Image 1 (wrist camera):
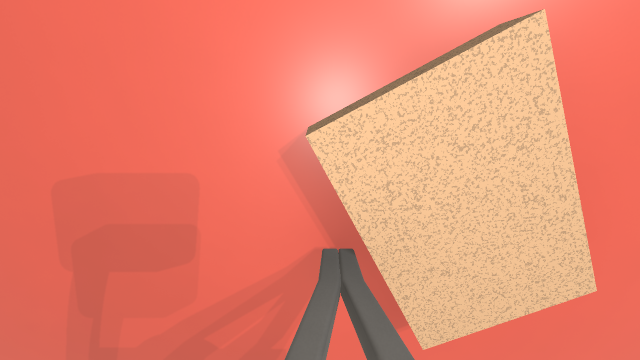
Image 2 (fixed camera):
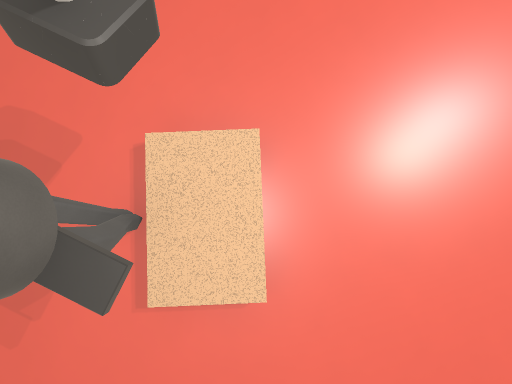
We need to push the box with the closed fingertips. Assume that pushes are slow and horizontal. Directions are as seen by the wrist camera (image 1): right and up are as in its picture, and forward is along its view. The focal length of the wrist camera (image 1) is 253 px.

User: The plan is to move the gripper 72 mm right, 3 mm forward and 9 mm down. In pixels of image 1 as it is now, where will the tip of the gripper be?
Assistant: [466, 272]

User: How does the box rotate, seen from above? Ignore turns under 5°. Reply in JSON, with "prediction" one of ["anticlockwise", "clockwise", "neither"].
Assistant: {"prediction": "anticlockwise"}
